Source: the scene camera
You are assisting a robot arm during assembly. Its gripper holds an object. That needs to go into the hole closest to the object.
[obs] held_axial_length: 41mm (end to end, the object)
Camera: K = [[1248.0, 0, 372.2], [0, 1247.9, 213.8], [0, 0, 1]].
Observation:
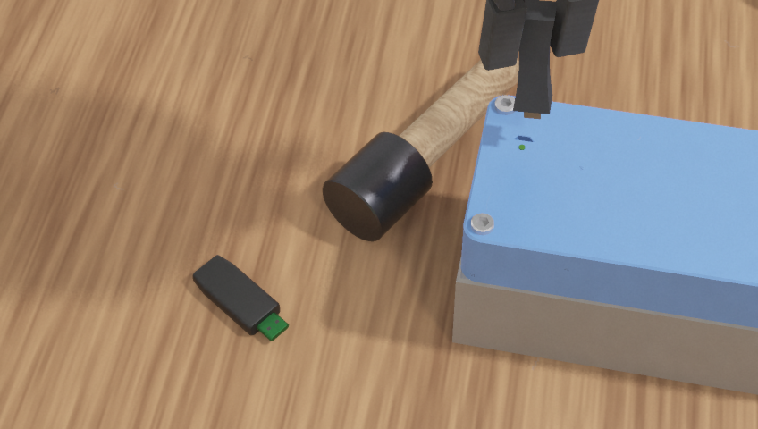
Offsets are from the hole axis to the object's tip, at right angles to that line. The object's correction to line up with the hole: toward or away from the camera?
Away
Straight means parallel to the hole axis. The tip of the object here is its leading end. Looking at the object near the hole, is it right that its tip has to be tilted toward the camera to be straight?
No
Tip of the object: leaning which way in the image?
Right
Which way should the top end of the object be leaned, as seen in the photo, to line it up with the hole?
Right
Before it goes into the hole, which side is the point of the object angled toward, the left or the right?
It's angled toward the right.
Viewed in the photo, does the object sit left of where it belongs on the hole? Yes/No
No
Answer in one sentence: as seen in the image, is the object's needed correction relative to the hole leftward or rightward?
Its needed correction is leftward.
